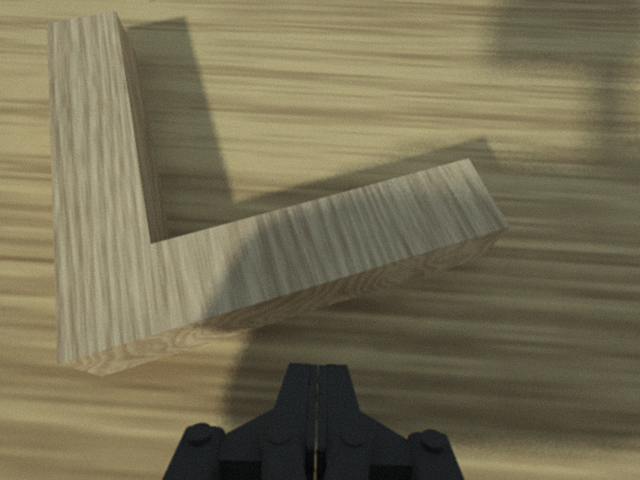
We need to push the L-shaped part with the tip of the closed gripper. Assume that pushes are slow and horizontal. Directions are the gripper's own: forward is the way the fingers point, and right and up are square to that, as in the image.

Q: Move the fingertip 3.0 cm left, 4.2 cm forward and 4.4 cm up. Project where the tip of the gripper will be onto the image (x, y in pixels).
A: (233, 188)

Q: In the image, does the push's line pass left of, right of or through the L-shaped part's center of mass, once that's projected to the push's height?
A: Right of it

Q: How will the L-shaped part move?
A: It slides, and turns counterclockwise by about 5° (seen from above).
